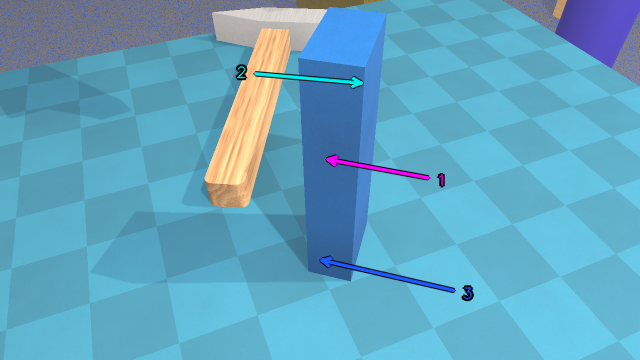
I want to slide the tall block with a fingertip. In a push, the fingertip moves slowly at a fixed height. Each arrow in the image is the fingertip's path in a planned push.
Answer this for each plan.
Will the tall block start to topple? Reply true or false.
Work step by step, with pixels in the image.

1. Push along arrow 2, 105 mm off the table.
Center of mass: (341, 162)
Path: (255, 73) to (361, 83)
The push is 105 mm up, and the edge of the base is 13 mm past the center of mass.
Tipping takes table friction over about 0.1, and most tables have more.
Answer: true
